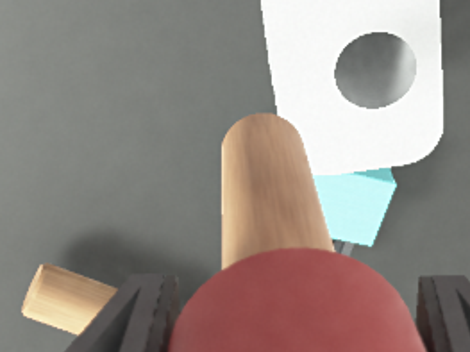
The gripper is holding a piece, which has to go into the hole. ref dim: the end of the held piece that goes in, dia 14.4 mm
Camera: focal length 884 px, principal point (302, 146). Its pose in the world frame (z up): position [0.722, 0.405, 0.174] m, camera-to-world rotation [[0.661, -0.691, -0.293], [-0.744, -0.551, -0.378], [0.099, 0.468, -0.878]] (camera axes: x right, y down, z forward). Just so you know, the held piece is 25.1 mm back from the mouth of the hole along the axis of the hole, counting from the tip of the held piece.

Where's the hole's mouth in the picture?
(375, 71)

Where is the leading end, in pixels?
(262, 151)

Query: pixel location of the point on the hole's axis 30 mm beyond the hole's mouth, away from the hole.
(406, 140)

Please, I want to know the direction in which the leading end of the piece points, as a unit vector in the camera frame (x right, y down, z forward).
[-0.09, -0.32, 0.94]

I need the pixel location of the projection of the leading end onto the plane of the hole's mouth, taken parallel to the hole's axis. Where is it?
(255, 91)

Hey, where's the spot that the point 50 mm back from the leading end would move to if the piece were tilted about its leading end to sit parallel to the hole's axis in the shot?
(287, 342)

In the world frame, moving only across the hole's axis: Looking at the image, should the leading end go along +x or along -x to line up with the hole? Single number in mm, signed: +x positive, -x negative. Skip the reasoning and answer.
18.5

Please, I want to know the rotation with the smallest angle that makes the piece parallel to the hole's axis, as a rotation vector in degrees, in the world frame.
[7, -7, 0]

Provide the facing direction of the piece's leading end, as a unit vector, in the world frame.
[-0.12, -0.11, -0.99]

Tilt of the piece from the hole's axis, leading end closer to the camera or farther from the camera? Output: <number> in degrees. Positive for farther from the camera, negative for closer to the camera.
9

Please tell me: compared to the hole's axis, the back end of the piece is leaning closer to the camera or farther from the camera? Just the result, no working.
Closer

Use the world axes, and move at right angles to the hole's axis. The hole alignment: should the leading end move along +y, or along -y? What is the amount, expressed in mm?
-y, 15.8 mm

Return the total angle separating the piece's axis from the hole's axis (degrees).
9 deg
